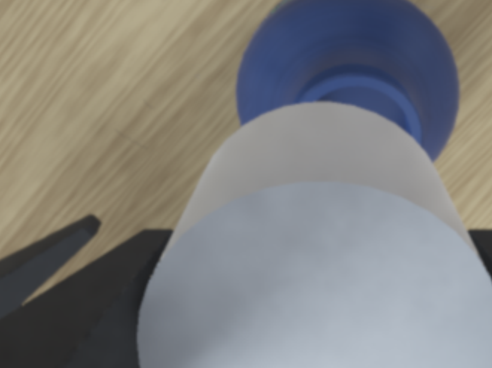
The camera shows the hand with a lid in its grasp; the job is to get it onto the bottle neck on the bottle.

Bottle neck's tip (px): (354, 140)
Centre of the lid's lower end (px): (320, 221)
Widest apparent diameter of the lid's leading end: 252 px
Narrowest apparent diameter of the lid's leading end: 227 px
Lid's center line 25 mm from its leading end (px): (320, 323)
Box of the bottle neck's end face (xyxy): [288, 76, 421, 201]
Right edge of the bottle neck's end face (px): (421, 134)
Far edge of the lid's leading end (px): (331, 329)
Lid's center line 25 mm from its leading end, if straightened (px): (320, 323)
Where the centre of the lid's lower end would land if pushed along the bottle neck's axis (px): (320, 120)
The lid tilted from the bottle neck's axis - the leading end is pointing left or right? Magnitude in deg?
0 deg
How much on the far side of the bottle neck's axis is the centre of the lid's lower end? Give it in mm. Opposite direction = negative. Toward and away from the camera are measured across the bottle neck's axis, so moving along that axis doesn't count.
-6.7
